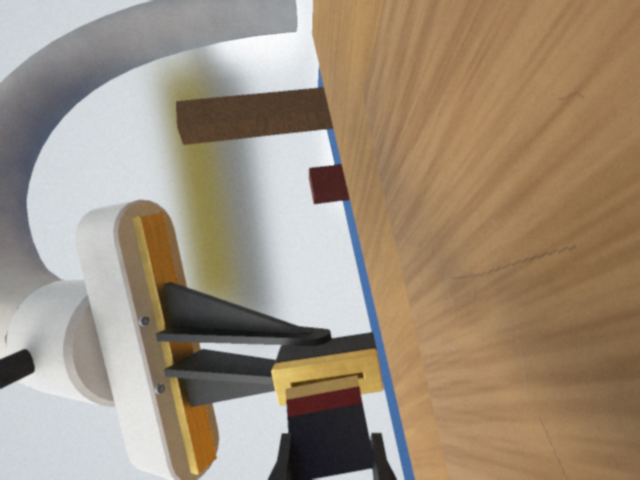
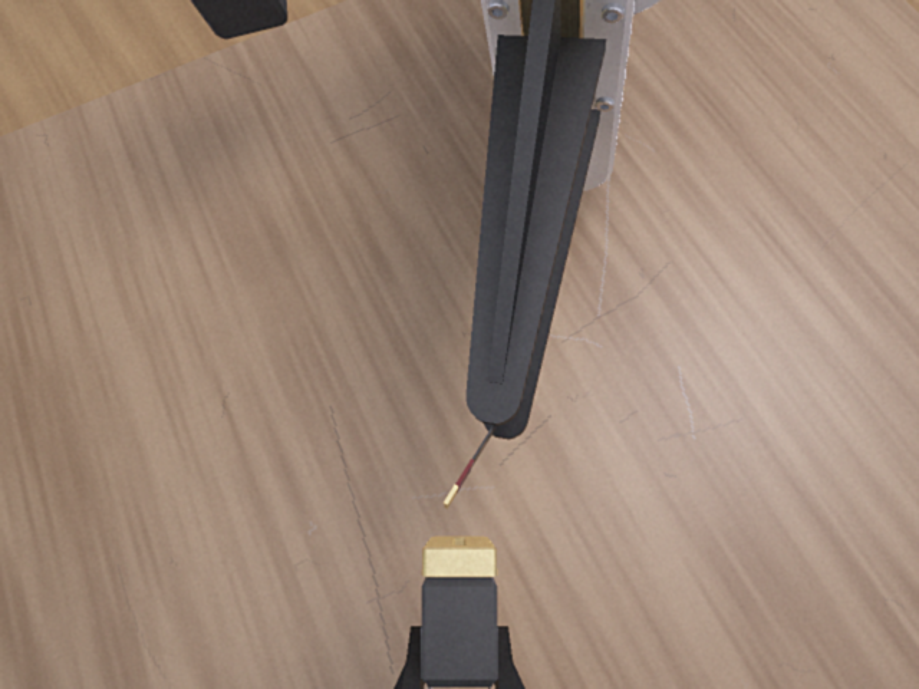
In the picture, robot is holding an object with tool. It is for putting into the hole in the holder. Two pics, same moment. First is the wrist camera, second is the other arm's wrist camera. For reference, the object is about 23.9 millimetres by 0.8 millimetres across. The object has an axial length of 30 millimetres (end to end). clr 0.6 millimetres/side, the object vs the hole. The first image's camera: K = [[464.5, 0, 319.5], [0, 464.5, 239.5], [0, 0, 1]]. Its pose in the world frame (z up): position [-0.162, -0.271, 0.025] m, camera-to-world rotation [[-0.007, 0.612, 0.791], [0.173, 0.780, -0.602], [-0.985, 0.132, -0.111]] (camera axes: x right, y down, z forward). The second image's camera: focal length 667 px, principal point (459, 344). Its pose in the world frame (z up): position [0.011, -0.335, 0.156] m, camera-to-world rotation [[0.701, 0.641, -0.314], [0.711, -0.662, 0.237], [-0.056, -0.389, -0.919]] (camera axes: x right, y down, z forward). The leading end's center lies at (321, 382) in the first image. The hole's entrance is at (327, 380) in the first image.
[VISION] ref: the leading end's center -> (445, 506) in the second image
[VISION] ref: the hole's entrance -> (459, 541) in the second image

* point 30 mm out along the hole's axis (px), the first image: (324, 428)
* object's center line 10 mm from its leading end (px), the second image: (470, 465)
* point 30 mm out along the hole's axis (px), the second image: (459, 399)
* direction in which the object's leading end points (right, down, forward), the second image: [-0.53, 0.81, -0.24]
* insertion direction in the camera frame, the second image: [0.00, 0.97, -0.23]
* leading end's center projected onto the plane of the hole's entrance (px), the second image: (445, 541)
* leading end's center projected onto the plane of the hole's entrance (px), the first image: (322, 373)

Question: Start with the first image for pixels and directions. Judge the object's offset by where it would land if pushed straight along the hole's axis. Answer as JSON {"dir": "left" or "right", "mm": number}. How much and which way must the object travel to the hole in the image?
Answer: {"dir": "right", "mm": 2}

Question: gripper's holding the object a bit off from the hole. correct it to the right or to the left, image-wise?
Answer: to the right

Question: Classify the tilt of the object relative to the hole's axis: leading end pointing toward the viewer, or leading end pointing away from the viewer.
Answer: toward

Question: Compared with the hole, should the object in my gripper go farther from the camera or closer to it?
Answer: It should go farther from the camera.

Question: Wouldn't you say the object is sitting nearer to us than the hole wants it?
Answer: Yes

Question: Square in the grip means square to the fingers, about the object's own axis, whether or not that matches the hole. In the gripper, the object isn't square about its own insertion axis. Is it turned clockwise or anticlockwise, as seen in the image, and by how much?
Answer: anticlockwise, 7.7°

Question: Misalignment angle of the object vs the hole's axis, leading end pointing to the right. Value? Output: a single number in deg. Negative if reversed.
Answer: -10.5

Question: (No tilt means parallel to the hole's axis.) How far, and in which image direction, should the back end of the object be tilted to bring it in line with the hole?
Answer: 10.5° to the left
